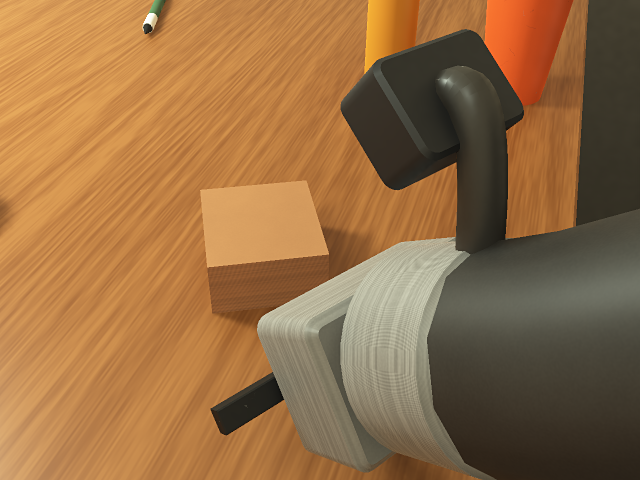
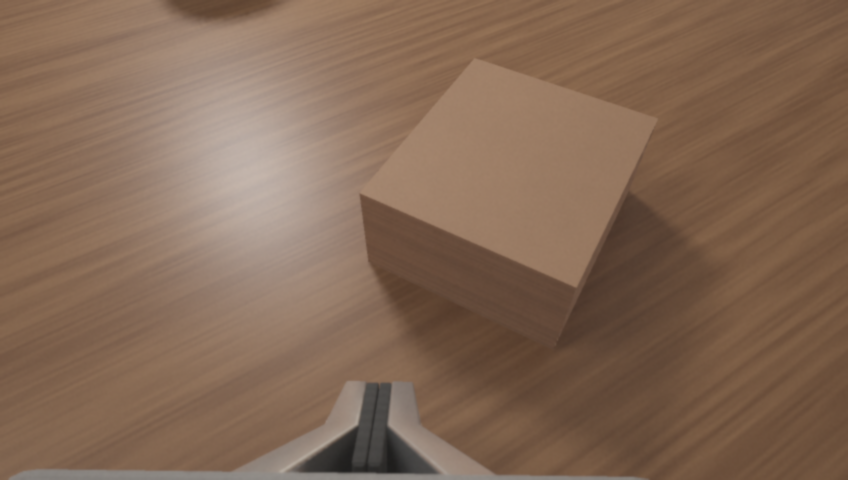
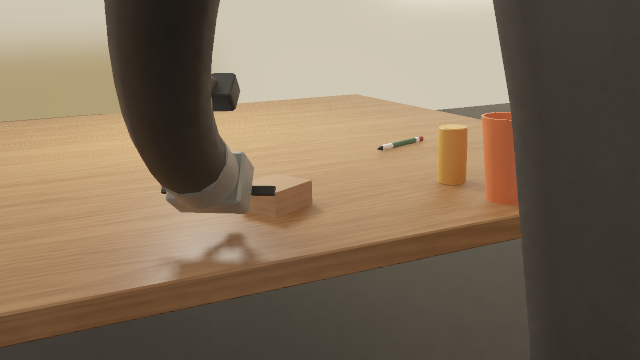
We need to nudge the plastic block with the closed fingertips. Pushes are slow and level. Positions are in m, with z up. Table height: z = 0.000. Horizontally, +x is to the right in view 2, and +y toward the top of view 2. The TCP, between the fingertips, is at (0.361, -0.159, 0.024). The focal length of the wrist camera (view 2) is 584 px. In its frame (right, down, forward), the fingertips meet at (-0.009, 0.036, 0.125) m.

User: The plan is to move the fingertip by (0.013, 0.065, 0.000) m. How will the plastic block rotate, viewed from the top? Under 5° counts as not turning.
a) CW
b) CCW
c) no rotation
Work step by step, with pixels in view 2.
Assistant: The push goes from (380, 406) to (438, 183).
In view 2, it goes mostly up.
The center of mass is at (510, 191). Projected to the push's height, it's at (514, 171).
The push's line passes left of the center of mass.
Pushing up, left of the center of mass, turns it clockwise.
Answer: a

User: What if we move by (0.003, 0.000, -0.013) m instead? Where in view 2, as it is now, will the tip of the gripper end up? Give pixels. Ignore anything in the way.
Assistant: (395, 428)

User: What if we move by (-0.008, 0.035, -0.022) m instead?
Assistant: (360, 316)
